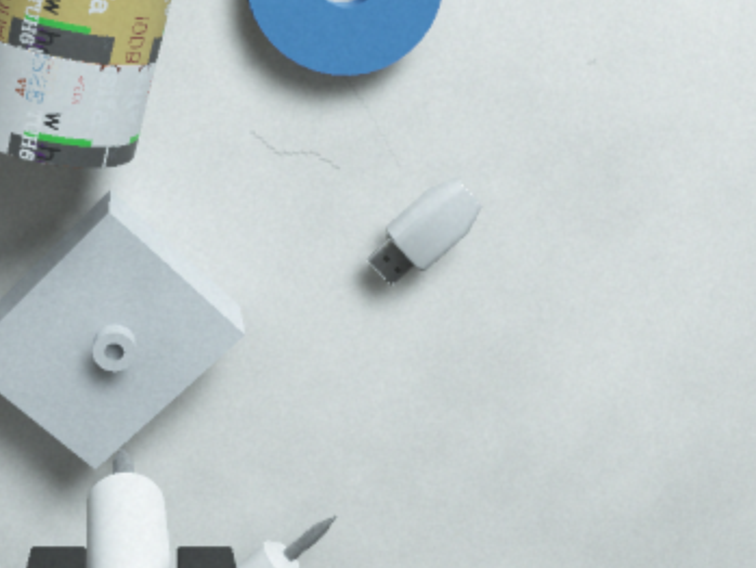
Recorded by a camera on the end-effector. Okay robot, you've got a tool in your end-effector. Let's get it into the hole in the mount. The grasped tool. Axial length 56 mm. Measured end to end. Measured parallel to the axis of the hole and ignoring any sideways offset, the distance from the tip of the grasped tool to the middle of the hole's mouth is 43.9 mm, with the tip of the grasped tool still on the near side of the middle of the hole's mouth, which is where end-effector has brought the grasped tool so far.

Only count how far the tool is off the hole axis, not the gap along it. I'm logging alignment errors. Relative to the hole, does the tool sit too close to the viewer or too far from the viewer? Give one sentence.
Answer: It sits too close to the viewer.

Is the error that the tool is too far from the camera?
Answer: No

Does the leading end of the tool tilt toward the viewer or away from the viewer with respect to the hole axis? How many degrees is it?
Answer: away, 1°

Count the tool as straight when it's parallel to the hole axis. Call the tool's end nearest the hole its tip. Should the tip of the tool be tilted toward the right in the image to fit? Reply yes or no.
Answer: yes

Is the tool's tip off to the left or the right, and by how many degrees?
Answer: The left, 2°
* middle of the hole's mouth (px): (114, 352)
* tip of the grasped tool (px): (122, 448)
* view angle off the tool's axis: 30°
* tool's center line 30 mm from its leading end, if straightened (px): (121, 556)
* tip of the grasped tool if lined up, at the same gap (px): (110, 468)
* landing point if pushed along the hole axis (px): (123, 335)
